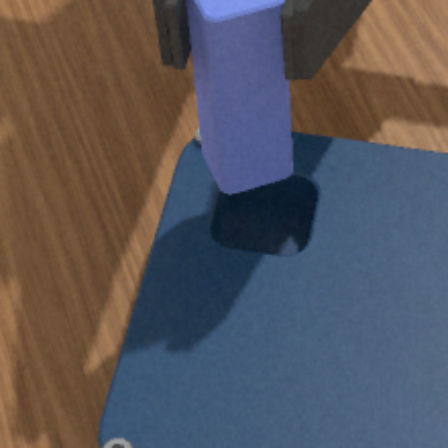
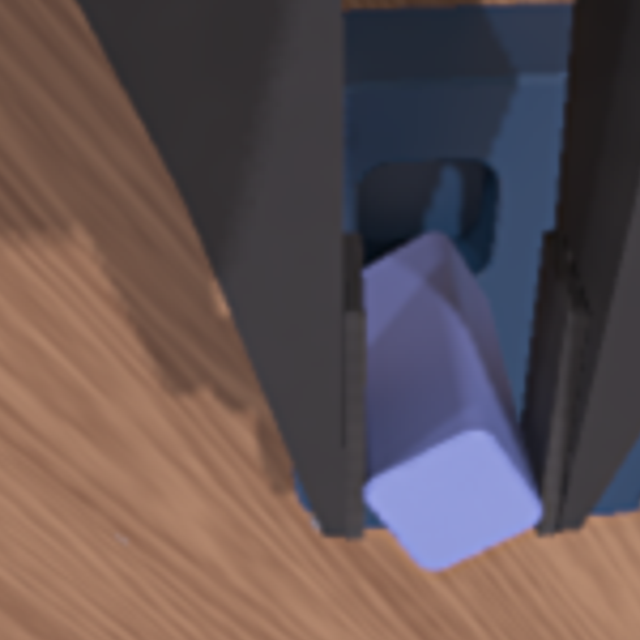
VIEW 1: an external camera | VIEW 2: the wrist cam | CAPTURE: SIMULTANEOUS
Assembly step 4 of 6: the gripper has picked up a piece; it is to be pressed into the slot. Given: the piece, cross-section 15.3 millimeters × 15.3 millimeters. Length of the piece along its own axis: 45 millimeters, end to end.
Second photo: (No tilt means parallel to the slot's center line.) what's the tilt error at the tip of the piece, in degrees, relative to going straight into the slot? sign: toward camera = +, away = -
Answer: -7.0°

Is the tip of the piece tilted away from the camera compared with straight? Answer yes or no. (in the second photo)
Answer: yes

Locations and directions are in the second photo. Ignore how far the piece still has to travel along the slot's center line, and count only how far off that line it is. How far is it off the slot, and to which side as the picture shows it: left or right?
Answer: 3.0 mm to the left

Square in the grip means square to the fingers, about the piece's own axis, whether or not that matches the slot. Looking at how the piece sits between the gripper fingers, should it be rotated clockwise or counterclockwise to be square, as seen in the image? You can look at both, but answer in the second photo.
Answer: Clockwise

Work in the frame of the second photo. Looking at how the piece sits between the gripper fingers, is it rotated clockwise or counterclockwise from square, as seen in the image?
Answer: Counterclockwise

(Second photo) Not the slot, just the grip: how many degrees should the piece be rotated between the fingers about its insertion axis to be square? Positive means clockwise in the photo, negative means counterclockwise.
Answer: 32.0°

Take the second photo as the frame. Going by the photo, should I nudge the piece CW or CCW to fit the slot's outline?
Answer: Nudge it 31.9° CW.
